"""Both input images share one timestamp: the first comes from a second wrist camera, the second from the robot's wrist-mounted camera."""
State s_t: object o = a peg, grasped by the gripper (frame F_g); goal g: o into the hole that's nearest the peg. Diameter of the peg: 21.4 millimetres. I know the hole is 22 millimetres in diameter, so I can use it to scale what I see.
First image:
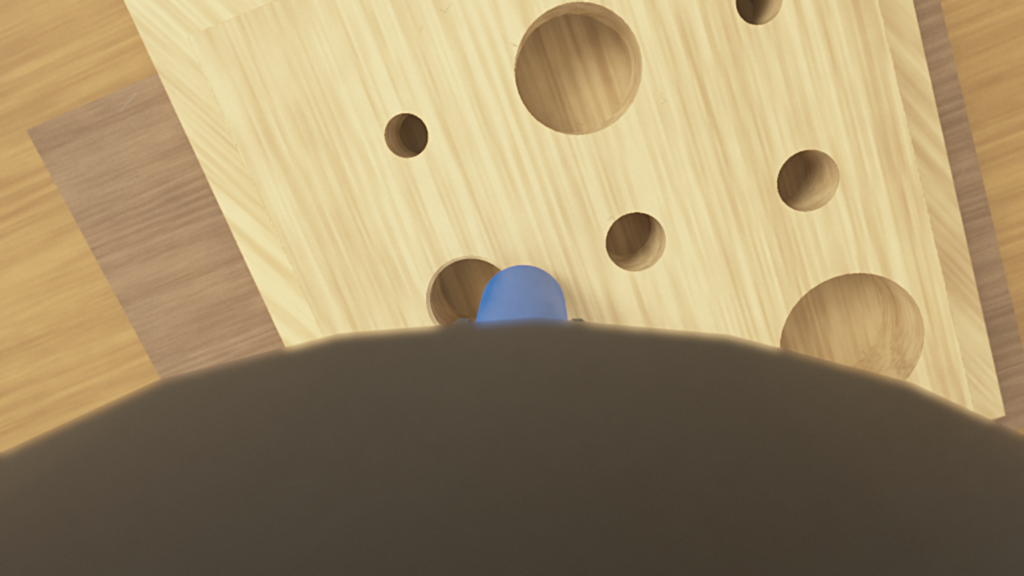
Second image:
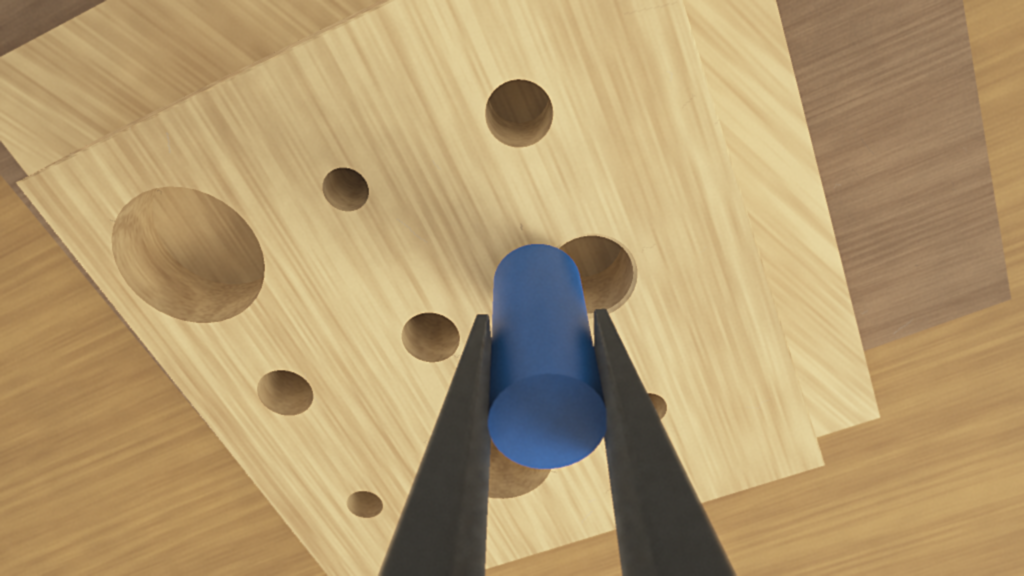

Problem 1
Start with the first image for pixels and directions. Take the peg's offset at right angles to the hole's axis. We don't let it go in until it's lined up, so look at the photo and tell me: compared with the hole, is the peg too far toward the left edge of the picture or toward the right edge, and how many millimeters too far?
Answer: Toward the right edge, 13.3 mm
